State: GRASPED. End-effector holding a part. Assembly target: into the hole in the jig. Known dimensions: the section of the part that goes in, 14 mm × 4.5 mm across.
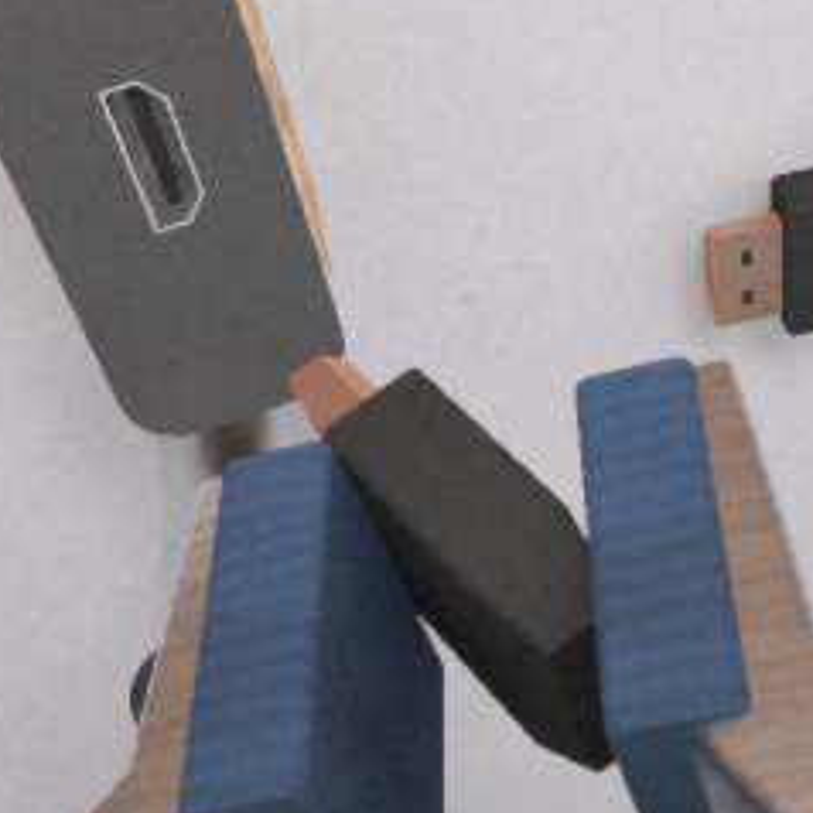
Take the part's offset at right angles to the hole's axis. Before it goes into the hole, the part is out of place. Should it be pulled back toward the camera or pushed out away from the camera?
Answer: Pulled back
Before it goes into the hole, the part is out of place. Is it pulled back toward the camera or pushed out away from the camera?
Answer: Pushed out
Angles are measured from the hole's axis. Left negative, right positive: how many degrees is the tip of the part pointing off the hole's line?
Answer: -17°
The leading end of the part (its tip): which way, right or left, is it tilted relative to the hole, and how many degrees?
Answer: Left, 17°
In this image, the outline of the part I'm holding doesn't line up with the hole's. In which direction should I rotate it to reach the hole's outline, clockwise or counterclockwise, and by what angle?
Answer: Clockwise, 6°.
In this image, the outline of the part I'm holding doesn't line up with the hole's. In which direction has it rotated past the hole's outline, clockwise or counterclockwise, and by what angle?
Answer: Counterclockwise, 6°.
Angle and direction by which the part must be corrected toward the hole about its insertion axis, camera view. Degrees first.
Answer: 6° clockwise
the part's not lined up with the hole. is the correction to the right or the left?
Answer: to the left
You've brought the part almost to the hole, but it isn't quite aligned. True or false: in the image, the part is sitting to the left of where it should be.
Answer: False
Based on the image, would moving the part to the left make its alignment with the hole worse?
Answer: No
